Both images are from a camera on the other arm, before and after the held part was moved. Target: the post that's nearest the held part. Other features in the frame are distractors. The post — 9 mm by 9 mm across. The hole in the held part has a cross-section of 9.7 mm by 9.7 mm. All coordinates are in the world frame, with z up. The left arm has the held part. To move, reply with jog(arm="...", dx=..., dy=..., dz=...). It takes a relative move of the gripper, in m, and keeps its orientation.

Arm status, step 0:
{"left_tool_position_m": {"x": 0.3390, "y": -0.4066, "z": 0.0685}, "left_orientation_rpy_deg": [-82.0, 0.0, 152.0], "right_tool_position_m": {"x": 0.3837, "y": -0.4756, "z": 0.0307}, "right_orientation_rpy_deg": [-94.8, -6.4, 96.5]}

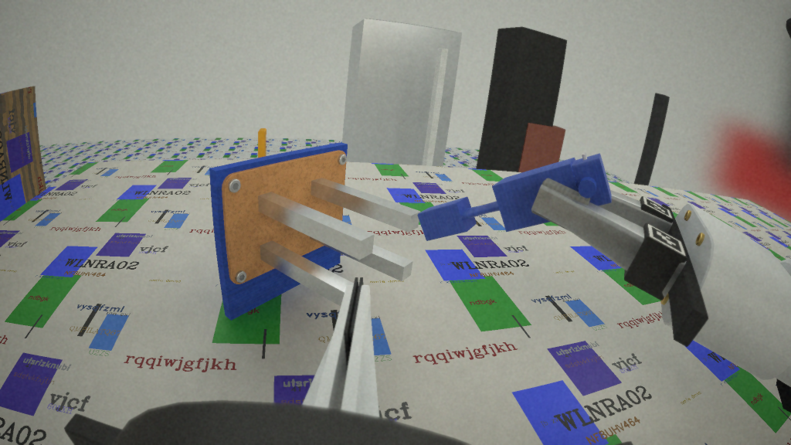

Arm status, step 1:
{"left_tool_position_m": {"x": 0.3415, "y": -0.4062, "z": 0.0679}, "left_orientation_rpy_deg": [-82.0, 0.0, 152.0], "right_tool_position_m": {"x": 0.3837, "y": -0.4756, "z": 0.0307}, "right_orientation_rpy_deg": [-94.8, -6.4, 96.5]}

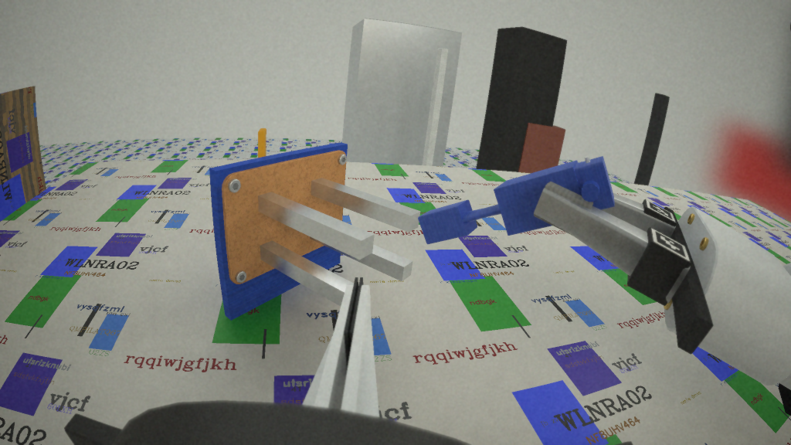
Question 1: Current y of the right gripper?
-0.4756
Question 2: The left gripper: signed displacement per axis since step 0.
{"x": 0.0025, "y": 0.0004, "z": -0.0006}
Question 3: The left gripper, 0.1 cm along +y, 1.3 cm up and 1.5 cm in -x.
jog(arm="left", dx=-0.0150, dy=0.0010, dz=0.0130)
